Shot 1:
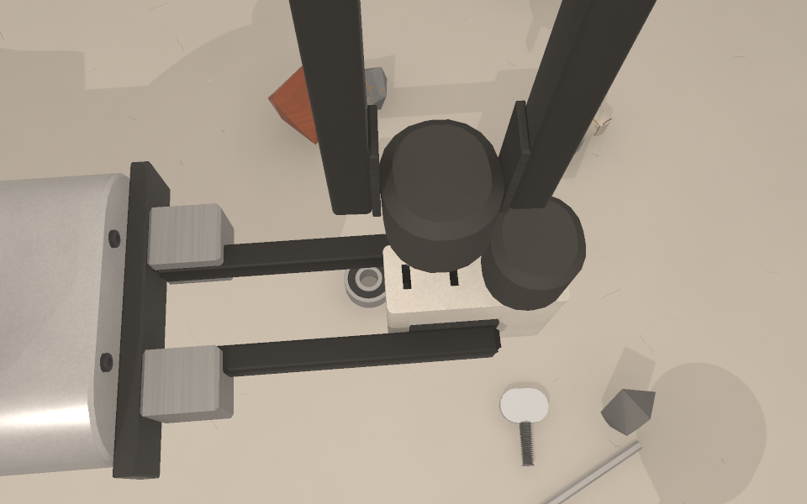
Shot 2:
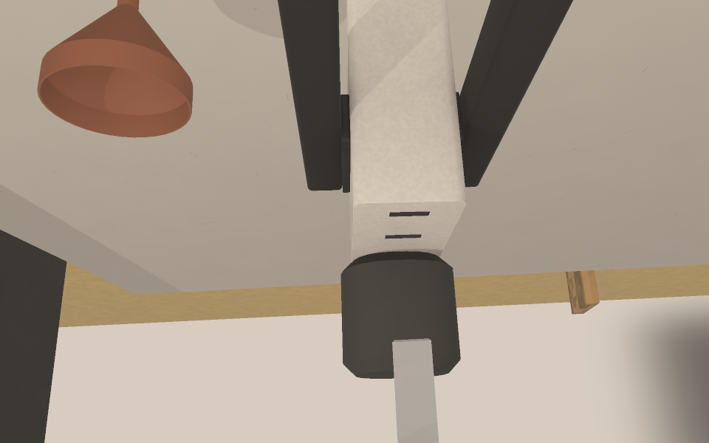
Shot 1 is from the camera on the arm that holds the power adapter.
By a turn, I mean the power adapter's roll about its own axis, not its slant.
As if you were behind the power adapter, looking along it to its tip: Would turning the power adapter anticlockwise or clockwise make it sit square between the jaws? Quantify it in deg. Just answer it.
clockwise, 8 degrees

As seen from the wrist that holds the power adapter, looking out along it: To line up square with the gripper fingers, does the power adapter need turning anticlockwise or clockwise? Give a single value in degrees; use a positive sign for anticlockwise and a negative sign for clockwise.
-8

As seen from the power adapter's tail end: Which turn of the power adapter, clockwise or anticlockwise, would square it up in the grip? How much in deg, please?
clockwise, 8 degrees

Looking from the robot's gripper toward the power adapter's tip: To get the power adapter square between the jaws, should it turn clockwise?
yes
